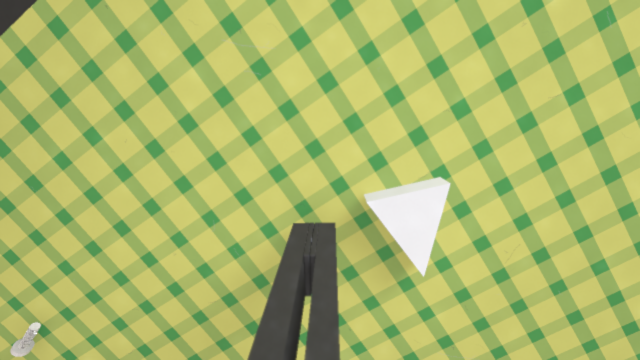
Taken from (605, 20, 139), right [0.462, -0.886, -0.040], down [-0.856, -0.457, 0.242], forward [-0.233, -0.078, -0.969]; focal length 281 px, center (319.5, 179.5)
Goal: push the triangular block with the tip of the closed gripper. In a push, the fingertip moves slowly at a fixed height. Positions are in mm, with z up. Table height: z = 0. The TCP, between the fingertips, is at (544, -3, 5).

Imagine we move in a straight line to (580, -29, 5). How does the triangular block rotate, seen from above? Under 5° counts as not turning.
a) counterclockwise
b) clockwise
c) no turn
b
